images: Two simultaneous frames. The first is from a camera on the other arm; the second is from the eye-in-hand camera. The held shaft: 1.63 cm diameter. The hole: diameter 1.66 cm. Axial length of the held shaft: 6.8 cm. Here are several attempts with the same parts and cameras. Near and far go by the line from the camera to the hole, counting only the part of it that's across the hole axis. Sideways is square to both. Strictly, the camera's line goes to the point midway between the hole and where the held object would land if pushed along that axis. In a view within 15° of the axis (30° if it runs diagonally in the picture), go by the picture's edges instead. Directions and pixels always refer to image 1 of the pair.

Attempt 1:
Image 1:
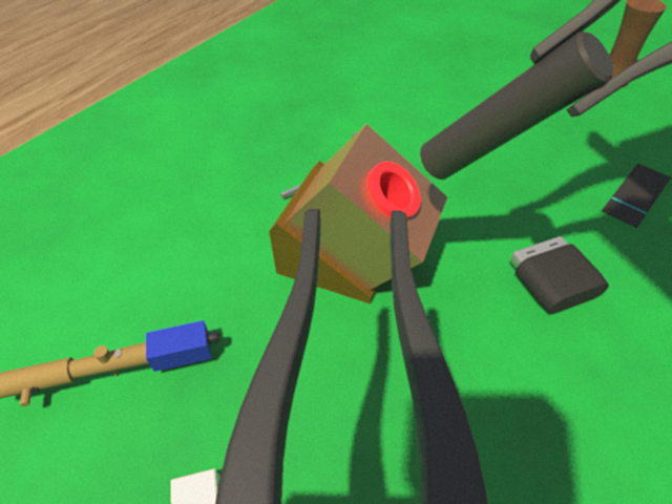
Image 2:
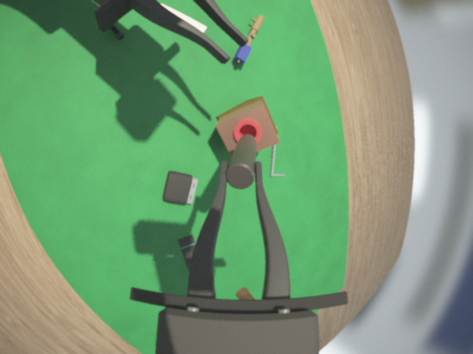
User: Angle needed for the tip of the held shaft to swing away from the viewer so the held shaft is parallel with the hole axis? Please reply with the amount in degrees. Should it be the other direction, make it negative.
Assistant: -2
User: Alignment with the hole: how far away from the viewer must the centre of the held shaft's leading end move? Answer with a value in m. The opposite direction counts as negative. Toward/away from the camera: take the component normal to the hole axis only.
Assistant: -0.0031
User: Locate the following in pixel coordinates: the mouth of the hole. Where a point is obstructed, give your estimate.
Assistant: (396, 188)
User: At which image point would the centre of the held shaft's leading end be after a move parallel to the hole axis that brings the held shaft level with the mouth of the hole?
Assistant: (401, 186)

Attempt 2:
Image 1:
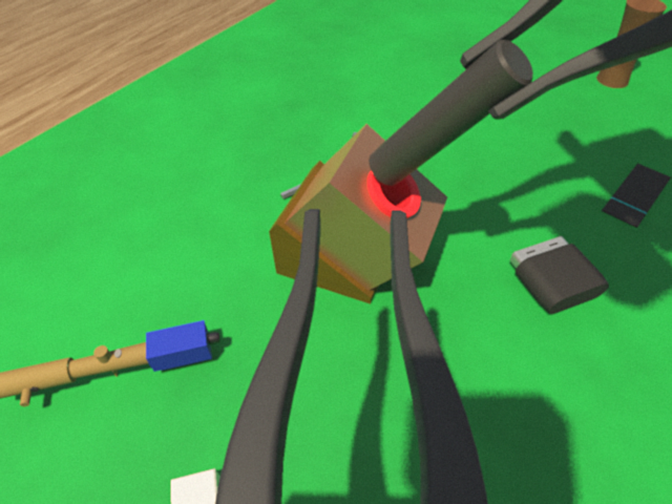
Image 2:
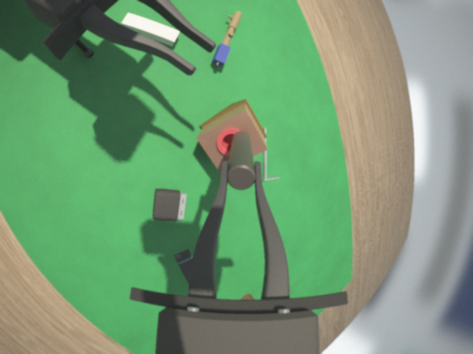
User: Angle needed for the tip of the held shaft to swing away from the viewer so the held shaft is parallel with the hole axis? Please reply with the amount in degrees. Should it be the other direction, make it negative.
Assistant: 0
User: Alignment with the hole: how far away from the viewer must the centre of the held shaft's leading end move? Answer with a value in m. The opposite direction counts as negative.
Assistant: 0.0026
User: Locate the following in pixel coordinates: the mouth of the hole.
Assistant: (396, 188)
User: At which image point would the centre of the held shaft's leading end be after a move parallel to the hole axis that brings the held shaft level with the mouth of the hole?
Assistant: (379, 172)

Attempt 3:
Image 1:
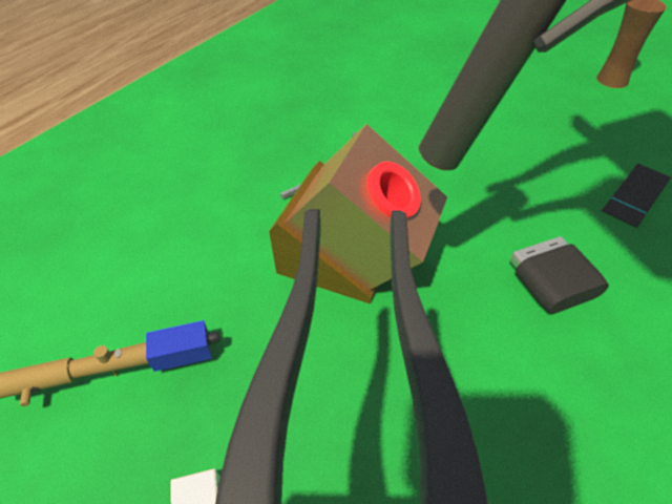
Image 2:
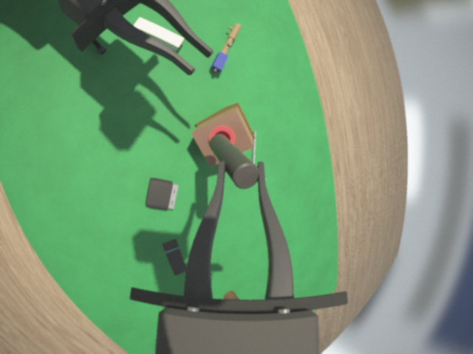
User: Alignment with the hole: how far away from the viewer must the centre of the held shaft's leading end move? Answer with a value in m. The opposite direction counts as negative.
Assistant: 0.0048
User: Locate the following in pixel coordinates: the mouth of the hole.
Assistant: (396, 188)
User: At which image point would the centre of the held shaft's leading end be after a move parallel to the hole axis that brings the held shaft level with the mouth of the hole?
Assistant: (390, 192)

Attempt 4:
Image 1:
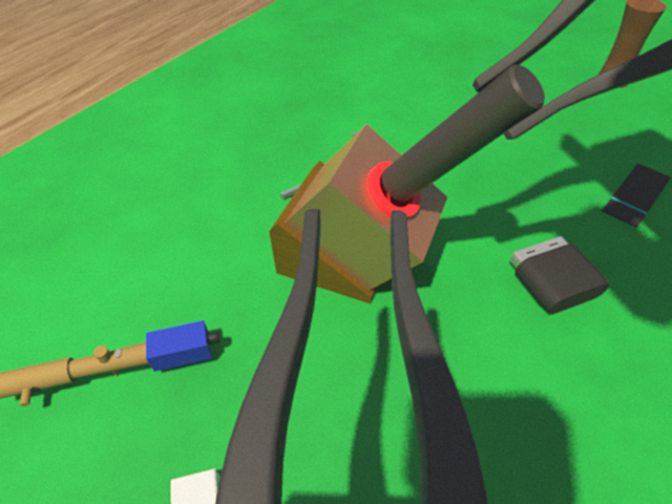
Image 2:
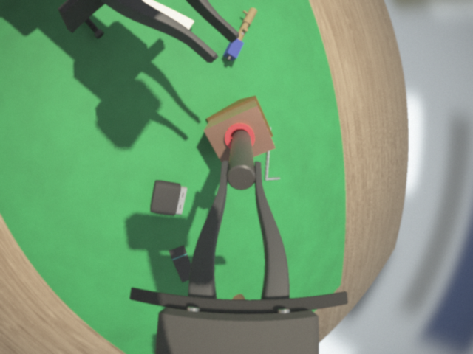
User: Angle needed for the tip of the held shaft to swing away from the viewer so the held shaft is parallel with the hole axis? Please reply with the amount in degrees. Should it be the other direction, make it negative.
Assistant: 0
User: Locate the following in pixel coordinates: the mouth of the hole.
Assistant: (396, 188)
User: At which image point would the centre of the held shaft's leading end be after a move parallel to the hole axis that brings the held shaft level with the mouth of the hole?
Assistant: (395, 184)

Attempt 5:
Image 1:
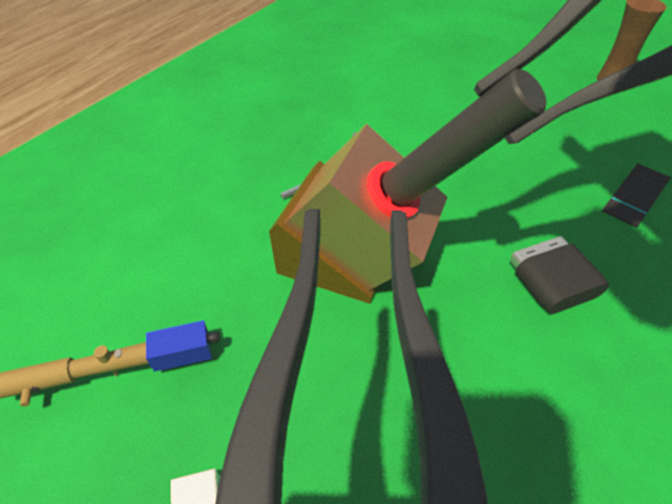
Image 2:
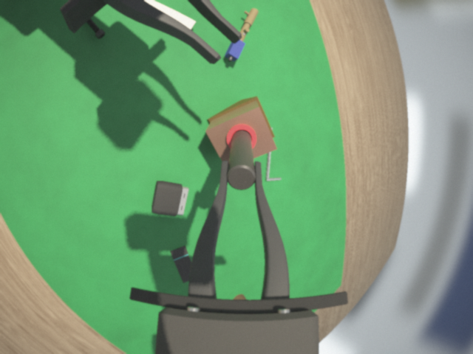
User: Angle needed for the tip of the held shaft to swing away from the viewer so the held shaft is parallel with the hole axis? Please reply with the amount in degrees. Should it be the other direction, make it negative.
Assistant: 0
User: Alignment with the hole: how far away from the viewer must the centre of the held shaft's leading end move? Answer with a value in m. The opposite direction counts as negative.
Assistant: 0.0001
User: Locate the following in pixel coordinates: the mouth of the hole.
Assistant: (396, 188)
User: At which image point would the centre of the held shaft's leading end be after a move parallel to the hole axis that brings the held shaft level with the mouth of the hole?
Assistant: (396, 188)
